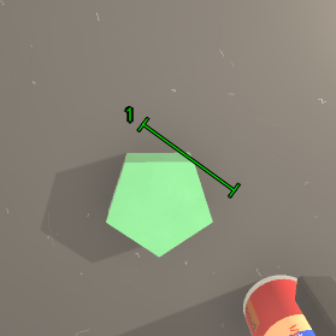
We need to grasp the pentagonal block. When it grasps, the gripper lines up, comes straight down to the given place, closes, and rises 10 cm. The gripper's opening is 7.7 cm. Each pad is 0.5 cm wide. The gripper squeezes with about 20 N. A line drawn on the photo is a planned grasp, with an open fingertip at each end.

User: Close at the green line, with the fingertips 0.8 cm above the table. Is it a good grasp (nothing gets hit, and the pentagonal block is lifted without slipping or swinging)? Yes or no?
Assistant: No
